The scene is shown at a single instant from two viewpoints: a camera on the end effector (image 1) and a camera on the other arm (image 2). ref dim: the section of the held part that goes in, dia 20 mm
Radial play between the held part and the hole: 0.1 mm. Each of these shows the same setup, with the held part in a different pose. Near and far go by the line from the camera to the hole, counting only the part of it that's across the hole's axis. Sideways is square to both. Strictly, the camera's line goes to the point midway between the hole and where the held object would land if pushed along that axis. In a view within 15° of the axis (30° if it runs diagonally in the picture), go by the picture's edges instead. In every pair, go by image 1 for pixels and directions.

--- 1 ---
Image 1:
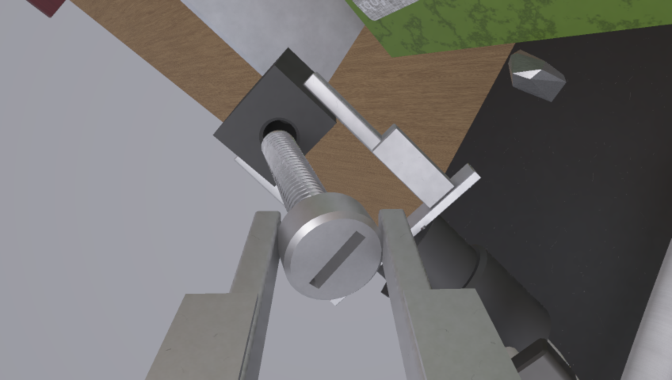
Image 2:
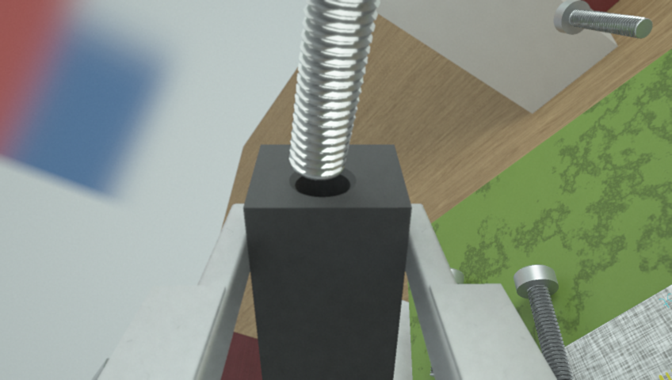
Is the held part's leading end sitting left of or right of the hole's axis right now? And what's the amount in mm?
Right, 1 mm
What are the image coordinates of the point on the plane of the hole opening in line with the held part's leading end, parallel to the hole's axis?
[279, 141]
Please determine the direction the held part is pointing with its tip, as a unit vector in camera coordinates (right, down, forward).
[-0.28, -0.42, 0.86]

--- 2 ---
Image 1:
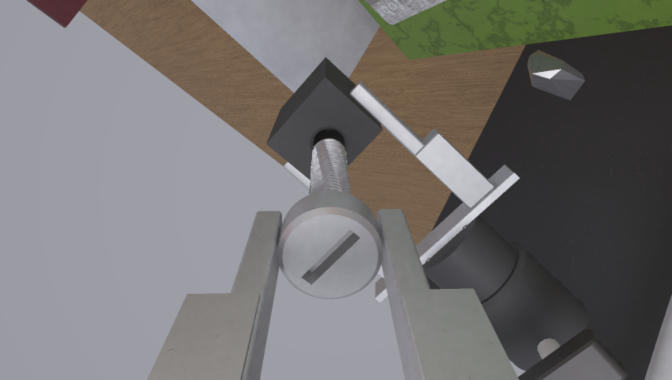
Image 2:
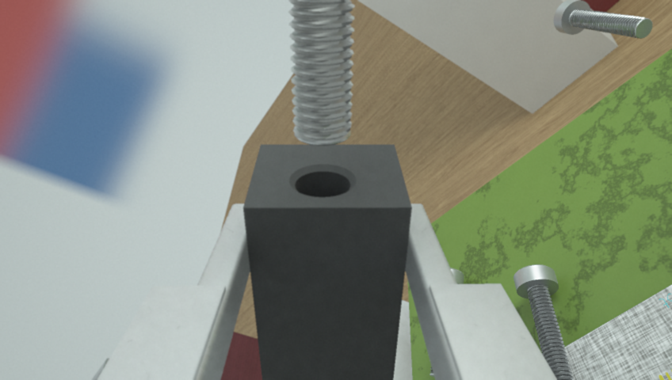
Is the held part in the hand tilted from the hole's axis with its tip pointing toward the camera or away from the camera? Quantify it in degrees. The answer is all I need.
0°
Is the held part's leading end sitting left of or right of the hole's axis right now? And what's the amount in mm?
0 mm
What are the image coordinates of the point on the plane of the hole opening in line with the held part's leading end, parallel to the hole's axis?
[329, 144]
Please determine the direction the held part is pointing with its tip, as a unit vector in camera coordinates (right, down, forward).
[-0.02, -0.38, 0.92]

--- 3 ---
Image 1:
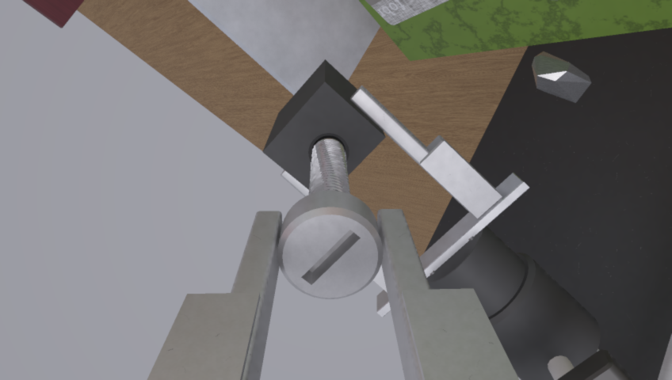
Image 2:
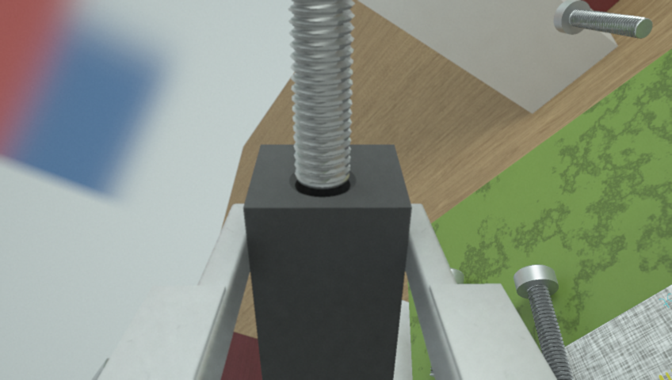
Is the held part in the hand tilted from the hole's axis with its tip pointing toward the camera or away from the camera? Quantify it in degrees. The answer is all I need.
0°
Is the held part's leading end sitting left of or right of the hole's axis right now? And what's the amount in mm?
0 mm
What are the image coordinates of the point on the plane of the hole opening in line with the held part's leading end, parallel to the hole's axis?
[328, 152]
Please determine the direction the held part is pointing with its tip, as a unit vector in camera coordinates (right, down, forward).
[-0.02, -0.38, 0.92]

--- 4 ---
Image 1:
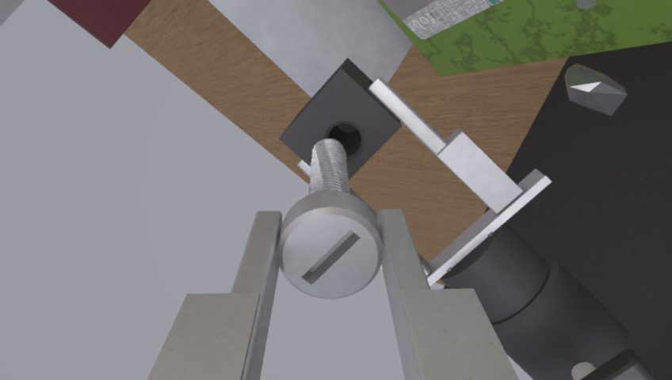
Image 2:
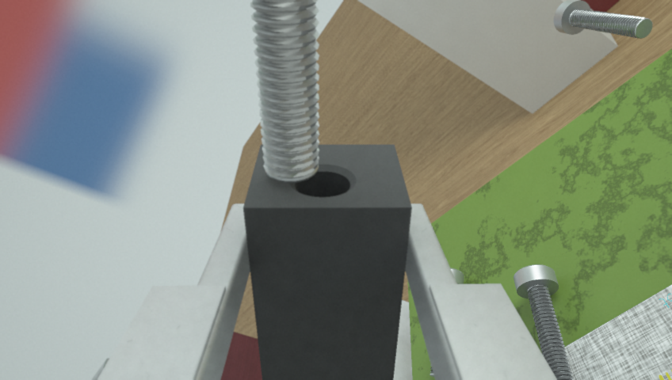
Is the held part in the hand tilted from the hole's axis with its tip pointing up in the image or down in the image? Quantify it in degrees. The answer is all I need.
Up, 3°
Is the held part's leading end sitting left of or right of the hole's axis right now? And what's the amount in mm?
Left, 9 mm
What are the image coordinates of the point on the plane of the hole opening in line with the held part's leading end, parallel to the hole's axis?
[329, 152]
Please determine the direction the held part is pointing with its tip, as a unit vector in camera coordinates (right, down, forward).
[-0.02, -0.38, 0.92]

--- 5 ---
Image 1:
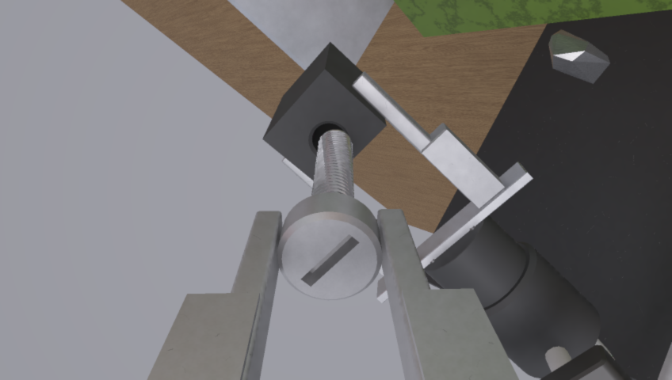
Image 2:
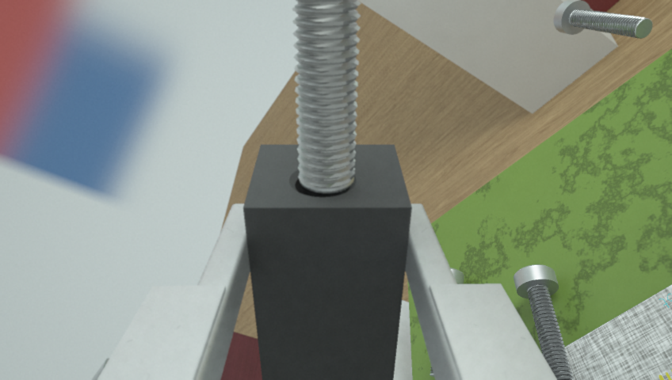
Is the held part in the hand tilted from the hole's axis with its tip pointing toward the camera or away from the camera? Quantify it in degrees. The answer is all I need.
0°
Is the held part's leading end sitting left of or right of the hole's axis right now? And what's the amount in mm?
Right, 4 mm
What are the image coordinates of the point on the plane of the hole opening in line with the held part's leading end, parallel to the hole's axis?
[335, 143]
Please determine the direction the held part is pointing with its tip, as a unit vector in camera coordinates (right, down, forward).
[0.02, -0.43, 0.90]

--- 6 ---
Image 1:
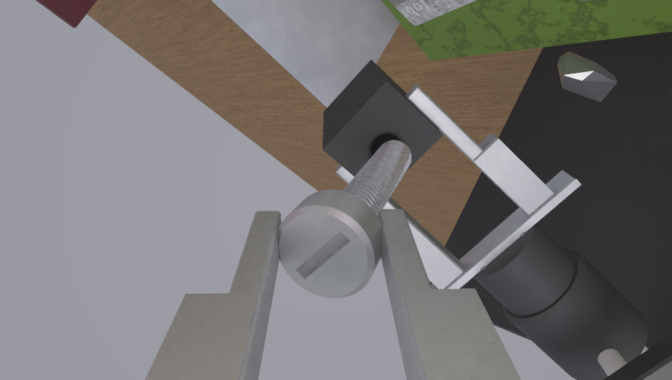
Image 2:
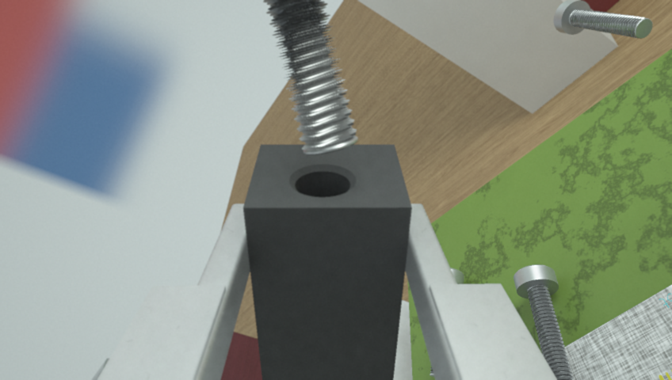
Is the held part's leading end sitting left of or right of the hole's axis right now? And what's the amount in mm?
Right, 3 mm
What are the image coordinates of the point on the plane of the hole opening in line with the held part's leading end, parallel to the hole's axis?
[392, 148]
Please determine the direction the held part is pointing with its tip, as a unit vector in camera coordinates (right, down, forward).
[0.33, -0.36, 0.87]
